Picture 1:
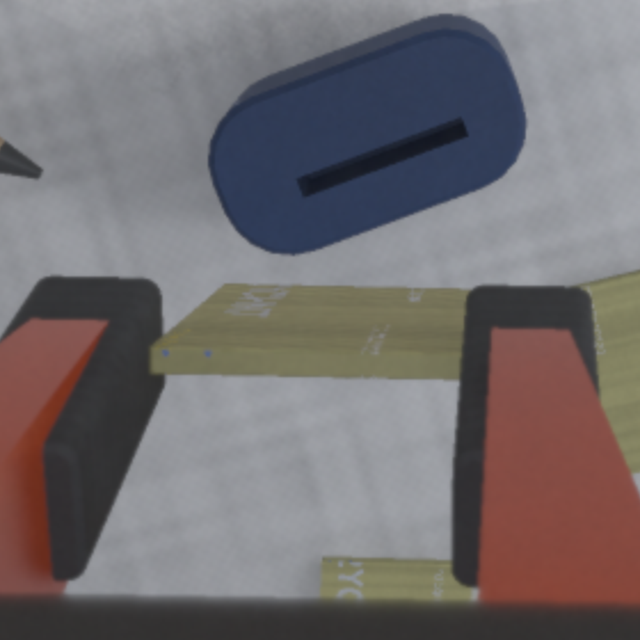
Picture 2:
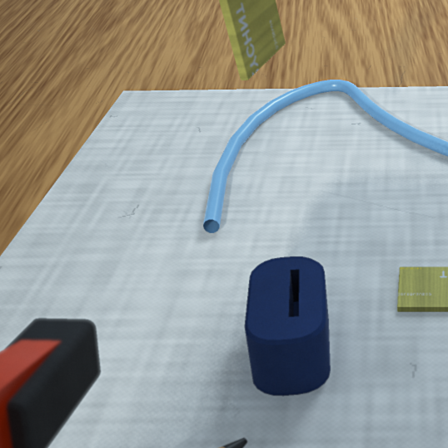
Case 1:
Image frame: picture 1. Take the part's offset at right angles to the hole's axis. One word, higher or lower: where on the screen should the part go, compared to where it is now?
lower
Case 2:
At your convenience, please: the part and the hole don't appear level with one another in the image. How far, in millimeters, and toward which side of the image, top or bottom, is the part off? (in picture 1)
Toward the top, 1.1 mm
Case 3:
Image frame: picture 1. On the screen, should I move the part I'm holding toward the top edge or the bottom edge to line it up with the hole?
bottom
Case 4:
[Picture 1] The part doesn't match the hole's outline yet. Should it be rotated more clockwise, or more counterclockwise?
It should be rotated more counterclockwise.
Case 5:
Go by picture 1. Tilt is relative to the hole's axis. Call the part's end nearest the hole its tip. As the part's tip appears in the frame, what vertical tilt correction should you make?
Tip tilted up
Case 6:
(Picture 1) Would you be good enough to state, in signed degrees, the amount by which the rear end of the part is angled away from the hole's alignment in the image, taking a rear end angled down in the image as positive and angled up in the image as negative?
-6.8°
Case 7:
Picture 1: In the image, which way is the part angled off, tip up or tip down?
Tip down
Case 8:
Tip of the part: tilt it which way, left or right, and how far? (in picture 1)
2.7° to the left
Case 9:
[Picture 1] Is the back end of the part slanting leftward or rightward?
It slants leftward.
